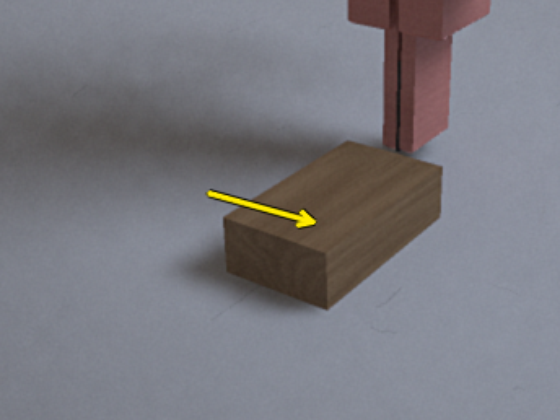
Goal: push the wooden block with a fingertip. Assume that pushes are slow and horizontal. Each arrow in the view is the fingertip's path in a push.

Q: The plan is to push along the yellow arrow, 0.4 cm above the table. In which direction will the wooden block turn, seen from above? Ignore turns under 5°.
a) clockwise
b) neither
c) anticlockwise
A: b
